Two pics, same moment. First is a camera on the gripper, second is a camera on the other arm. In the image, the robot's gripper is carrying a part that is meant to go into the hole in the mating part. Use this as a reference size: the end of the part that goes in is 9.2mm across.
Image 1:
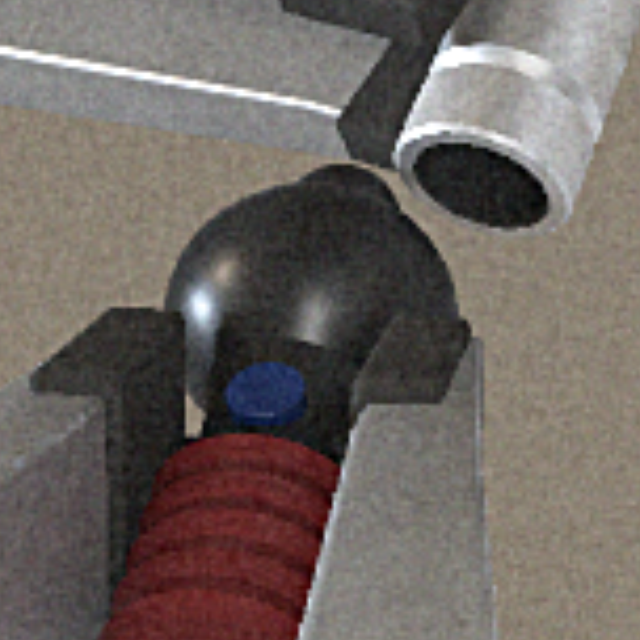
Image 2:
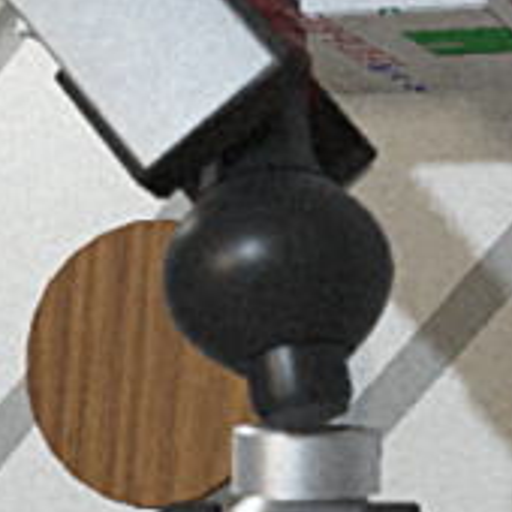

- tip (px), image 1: (346, 202)
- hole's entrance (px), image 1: (481, 186)
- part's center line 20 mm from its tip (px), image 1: (296, 378)
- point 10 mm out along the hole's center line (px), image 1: (438, 293)
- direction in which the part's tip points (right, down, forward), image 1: [0.01, -0.57, 0.82]
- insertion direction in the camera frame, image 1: [0.24, -0.76, 0.60]
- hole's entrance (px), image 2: (308, 426)
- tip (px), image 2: (306, 416)
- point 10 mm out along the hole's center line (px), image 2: (311, 326)
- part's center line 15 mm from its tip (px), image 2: (277, 264)
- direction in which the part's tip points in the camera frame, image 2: [0.24, 0.93, -0.28]
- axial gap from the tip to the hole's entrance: 2 mm
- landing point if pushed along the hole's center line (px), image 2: (305, 434)
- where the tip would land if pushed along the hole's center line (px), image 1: (354, 186)
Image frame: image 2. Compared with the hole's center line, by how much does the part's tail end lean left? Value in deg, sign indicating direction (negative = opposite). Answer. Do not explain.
12
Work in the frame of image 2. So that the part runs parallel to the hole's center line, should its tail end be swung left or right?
right
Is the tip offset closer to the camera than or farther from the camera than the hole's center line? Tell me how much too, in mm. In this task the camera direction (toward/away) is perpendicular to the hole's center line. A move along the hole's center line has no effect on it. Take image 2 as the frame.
12 mm closer
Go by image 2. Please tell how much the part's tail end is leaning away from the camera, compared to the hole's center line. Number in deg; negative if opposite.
18
